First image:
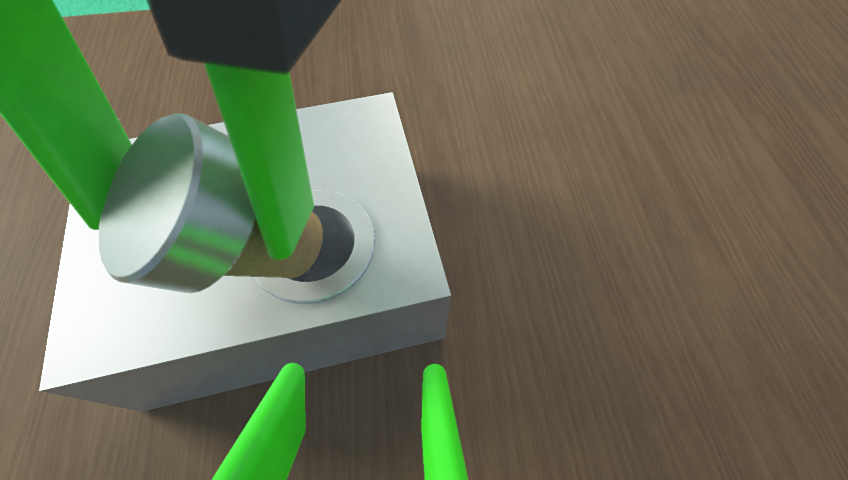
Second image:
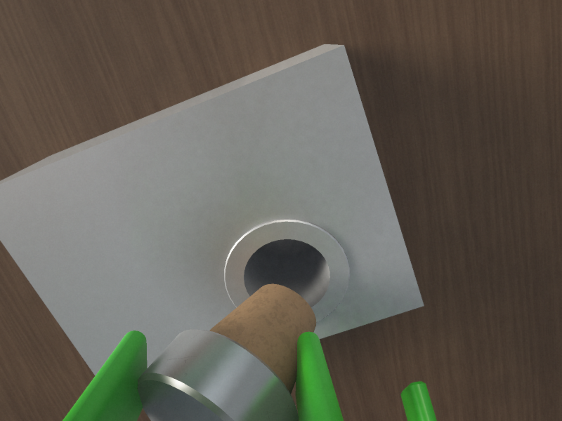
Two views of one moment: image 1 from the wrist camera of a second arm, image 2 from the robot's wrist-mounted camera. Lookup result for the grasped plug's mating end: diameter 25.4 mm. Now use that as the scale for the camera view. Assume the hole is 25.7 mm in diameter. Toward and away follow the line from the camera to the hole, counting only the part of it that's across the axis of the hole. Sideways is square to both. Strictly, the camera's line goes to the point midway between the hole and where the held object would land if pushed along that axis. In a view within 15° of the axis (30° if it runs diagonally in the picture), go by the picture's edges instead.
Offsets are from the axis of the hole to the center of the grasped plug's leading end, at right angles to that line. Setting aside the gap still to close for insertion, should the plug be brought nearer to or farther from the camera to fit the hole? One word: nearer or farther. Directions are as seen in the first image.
farther
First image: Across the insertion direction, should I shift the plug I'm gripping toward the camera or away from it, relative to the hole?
I should shift it away from the camera.
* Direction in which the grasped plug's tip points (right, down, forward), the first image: [0.53, 0.26, 0.81]
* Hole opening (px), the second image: [286, 278]
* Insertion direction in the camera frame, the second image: [-0.01, -0.37, 0.93]
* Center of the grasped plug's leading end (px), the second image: [285, 310]
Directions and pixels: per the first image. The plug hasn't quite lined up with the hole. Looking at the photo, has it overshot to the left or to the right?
It has overshot to the left.
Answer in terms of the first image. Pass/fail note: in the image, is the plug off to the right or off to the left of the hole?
Off to the left
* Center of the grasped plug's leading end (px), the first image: [296, 243]
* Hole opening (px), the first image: [311, 241]
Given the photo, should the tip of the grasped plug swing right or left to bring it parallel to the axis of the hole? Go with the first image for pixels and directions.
Left
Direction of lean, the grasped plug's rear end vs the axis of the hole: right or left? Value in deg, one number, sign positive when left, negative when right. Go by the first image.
32
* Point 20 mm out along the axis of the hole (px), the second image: [288, 318]
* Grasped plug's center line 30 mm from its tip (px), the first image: [191, 208]
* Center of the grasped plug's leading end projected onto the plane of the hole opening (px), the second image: [285, 293]
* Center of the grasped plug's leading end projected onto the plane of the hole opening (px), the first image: [304, 257]
